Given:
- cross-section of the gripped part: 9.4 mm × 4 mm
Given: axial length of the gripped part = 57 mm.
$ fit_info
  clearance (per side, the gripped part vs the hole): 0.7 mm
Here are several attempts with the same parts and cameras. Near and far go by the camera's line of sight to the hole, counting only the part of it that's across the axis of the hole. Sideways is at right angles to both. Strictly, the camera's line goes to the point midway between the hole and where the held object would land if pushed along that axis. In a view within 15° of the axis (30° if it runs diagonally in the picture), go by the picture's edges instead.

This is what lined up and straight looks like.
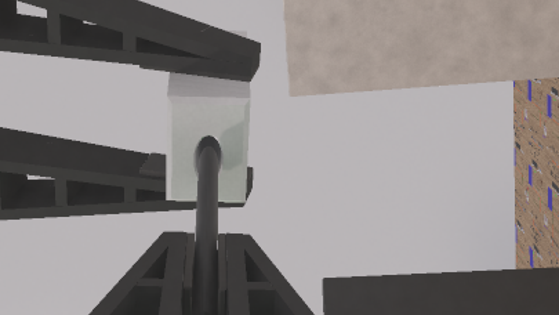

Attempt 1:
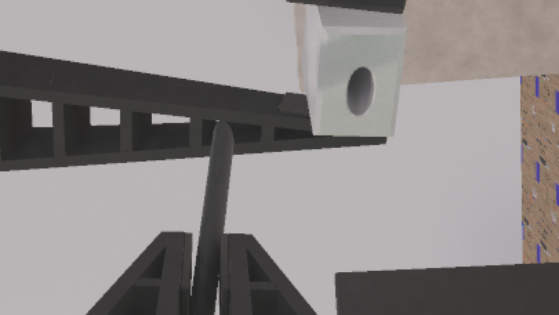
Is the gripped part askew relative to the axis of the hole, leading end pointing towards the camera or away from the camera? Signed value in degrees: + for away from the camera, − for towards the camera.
-11
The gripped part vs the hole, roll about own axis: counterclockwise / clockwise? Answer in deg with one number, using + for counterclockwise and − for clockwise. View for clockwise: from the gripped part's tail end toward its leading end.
6
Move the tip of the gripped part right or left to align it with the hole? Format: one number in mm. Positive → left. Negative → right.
-28.0
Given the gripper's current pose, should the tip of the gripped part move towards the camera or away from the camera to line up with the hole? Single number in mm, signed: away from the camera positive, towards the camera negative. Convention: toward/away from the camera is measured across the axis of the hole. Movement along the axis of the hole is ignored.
-1.0
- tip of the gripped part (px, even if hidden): [223, 137]

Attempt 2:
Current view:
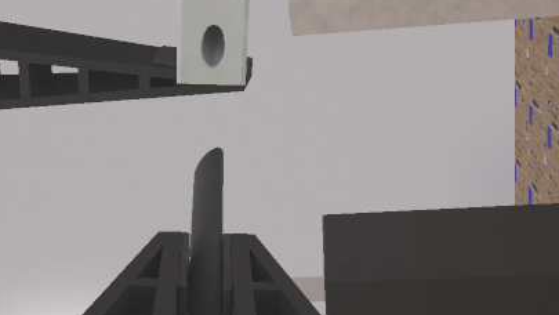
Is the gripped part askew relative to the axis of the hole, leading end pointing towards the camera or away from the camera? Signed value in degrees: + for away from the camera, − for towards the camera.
3
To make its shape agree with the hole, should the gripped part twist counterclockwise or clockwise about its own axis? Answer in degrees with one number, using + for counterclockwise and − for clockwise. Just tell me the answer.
29
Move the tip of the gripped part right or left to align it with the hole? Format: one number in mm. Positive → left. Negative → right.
-0.4
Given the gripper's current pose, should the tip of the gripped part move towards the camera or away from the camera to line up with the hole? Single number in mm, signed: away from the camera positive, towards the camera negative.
-5.5
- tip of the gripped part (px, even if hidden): [208, 164]

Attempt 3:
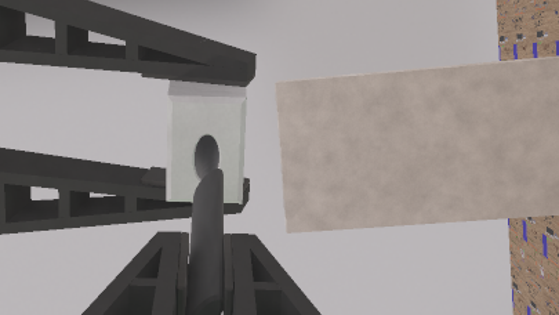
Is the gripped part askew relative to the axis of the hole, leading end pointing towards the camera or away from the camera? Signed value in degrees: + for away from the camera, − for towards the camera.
0
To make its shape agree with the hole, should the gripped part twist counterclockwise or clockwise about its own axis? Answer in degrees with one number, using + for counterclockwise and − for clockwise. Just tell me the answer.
32
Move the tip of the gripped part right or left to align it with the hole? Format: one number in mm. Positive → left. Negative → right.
0.5
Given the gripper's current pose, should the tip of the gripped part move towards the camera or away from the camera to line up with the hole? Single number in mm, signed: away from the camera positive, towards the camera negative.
-1.9
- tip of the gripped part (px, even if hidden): [208, 186]

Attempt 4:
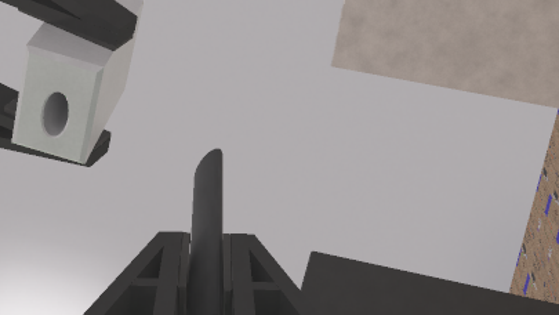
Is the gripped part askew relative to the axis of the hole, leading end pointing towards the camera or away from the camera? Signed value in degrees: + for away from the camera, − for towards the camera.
6
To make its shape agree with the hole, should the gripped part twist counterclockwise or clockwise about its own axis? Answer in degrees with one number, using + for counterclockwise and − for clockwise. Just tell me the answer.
15
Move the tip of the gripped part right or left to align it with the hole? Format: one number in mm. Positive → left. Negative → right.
32.8
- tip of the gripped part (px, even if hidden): [208, 165]

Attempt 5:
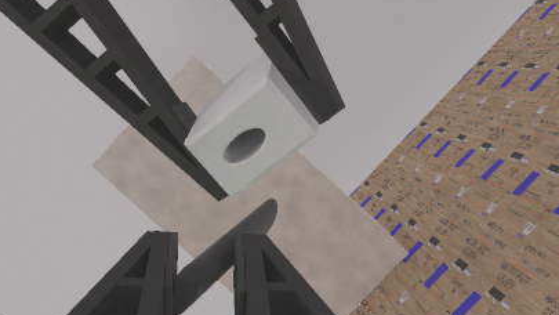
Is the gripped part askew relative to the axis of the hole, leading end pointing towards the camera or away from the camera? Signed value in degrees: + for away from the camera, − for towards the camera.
8
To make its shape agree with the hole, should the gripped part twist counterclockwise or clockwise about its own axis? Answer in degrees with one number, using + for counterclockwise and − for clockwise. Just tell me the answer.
-26
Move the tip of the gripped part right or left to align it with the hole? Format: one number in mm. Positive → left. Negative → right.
8.2
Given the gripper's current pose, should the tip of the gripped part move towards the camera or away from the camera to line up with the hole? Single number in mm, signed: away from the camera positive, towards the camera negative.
-8.3
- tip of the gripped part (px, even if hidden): [265, 218]

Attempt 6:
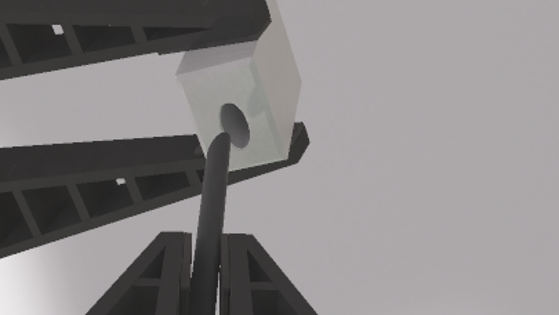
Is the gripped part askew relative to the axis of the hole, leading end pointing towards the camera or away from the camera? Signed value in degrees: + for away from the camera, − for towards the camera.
-3
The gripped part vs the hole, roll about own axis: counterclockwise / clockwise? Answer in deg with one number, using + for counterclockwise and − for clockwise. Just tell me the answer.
-38
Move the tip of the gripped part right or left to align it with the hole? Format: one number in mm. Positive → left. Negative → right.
-1.9
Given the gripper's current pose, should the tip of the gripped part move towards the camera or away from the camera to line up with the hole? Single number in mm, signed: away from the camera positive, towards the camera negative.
-2.1
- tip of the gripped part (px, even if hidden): [218, 149]

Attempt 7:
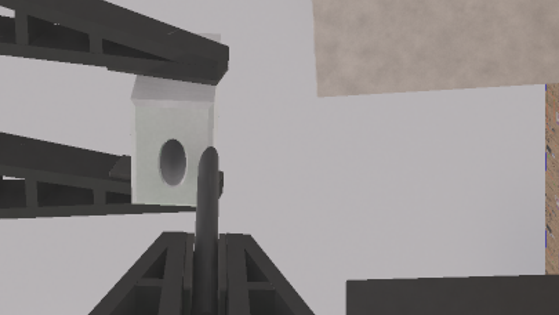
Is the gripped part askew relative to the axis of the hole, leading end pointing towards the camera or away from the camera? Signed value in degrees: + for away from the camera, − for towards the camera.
0
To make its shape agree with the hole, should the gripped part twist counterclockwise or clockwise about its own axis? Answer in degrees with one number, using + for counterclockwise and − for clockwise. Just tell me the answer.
7
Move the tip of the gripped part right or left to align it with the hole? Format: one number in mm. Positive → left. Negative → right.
7.2
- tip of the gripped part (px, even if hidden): [208, 165]
